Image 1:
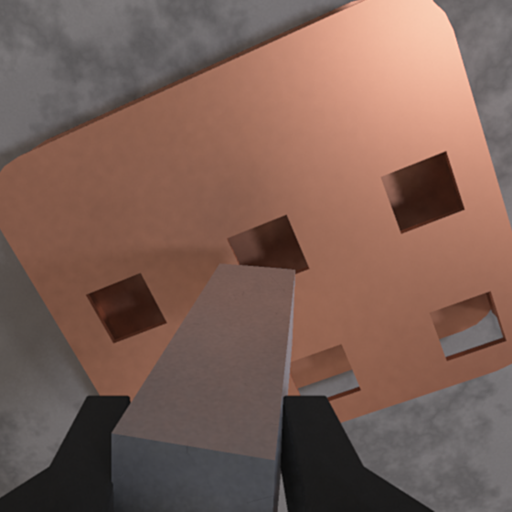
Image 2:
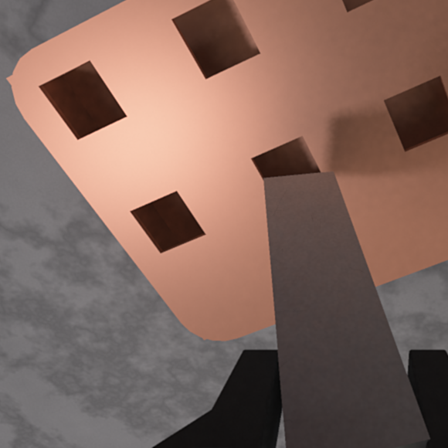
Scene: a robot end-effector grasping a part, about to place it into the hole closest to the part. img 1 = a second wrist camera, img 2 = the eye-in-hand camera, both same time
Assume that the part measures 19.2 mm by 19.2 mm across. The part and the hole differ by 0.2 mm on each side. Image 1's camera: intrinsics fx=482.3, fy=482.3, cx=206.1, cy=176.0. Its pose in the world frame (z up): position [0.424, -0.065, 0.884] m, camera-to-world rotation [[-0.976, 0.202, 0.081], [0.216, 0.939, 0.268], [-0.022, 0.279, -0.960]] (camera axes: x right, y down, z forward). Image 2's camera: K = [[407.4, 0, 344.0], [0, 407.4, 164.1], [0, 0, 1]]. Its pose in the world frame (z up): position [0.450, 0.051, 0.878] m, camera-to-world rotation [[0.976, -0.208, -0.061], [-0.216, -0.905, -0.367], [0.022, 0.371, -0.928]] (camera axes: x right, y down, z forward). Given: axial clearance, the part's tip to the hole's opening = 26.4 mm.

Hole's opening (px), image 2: [289, 171]
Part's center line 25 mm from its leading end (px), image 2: [313, 265]
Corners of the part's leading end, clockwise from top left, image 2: [263, 178], [333, 171], [333, 225], [268, 233]
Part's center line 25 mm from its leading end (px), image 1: [242, 347]
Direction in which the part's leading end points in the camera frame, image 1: [0.21, -0.11, 0.97]
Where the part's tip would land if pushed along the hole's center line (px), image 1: [249, 257]
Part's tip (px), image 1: [255, 302]
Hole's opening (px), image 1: [268, 253]
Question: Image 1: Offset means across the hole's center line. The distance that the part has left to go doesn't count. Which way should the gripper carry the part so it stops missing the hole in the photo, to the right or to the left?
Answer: It should carry it to the right.
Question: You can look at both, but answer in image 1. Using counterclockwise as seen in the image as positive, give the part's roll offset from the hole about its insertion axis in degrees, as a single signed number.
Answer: -24
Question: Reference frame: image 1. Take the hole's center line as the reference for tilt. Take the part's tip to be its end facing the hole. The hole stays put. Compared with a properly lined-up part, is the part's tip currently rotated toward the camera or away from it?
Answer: The tip is rotated 11° away from the camera.
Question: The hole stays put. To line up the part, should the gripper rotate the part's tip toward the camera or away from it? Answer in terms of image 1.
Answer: Rotate the tip 11° toward the camera.
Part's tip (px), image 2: [300, 203]
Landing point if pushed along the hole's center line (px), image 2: [306, 167]
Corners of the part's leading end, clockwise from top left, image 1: [219, 263], [295, 269], [292, 342], [218, 334]
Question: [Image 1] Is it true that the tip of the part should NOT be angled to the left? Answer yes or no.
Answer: no
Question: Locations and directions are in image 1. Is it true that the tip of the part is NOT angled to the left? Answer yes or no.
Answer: yes
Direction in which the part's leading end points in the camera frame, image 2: [-0.21, -0.51, 0.84]
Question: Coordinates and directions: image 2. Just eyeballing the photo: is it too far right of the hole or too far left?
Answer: It's too far right.
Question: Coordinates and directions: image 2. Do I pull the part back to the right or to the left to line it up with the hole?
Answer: left
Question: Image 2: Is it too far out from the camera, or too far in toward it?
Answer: Too far in toward the camera, 2.7 mm.
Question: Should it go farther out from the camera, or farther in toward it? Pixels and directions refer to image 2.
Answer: Farther out from the camera, 2.7 mm.
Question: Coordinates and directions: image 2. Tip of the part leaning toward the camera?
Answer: Yes
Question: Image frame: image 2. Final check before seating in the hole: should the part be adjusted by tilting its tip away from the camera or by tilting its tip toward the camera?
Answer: It should be adjusted by tilting its tip 7° away from the camera.
